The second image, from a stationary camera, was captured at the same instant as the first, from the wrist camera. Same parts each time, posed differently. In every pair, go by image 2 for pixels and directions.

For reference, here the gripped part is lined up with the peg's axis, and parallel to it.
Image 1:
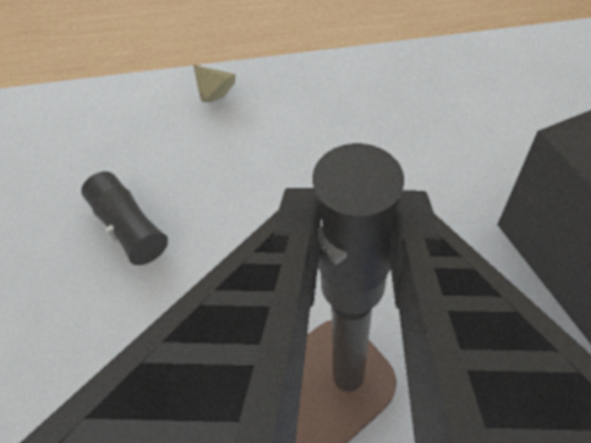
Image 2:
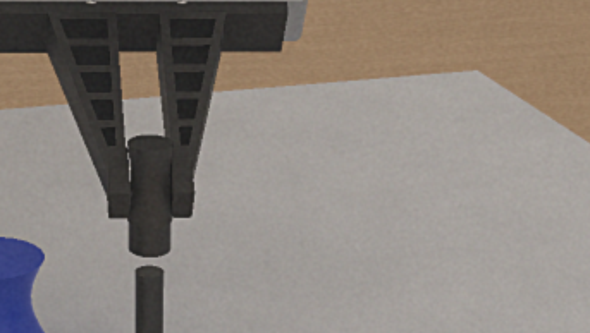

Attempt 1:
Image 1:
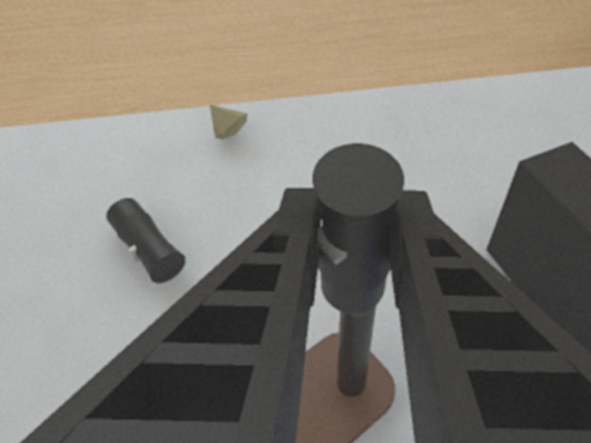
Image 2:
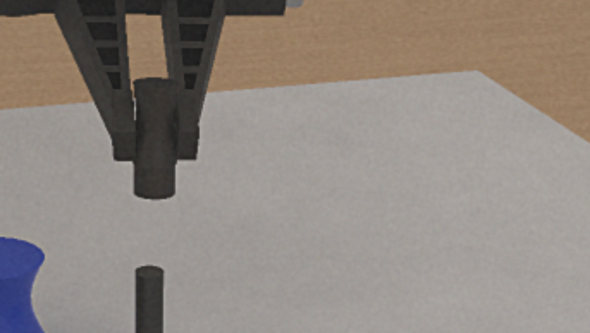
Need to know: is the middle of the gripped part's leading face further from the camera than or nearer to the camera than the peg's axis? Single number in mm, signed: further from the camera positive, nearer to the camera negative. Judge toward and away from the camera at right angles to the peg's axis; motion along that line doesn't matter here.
+11.3
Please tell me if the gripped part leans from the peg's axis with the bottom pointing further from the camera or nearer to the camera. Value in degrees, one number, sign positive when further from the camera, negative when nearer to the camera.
-5.4
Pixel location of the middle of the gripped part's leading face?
(154, 193)
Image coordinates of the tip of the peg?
(149, 271)
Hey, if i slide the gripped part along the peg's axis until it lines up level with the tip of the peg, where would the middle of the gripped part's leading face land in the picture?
(153, 258)

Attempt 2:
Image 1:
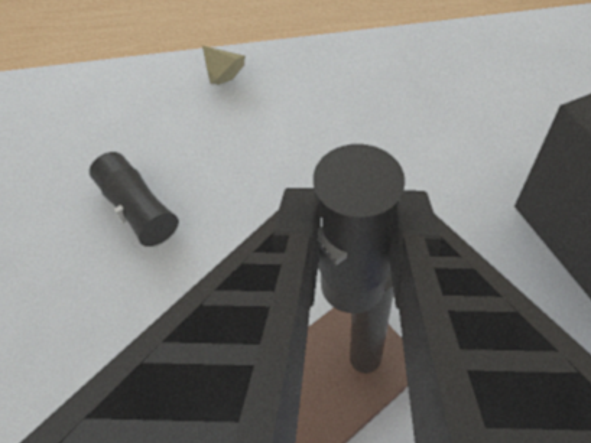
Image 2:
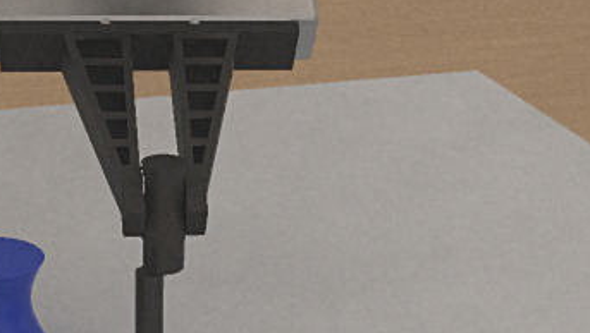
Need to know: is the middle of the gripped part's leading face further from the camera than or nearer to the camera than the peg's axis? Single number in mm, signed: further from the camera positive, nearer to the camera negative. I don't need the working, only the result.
+3.7
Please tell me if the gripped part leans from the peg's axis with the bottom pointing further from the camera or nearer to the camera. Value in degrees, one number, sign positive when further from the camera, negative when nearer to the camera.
-0.4
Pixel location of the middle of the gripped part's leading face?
(163, 266)
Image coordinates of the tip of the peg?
(149, 271)
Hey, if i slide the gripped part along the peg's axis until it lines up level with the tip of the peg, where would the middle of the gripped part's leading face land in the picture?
(163, 267)
